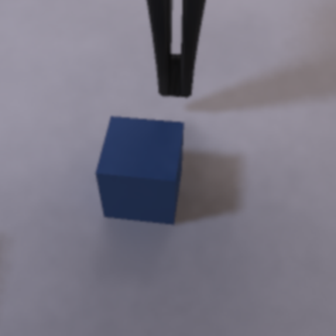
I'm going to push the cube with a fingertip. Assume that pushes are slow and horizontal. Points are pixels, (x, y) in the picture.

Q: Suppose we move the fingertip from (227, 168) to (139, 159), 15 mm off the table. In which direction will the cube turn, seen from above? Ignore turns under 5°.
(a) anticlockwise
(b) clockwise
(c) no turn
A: a
